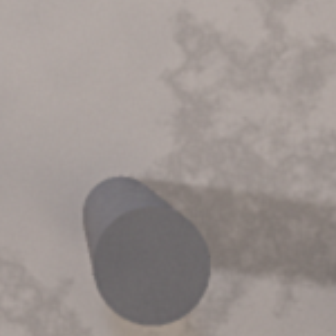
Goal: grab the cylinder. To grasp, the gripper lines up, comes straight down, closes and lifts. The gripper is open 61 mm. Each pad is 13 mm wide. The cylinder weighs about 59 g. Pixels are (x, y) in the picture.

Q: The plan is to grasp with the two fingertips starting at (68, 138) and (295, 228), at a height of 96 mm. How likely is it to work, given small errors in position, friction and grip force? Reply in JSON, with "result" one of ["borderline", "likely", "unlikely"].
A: {"result": "unlikely"}
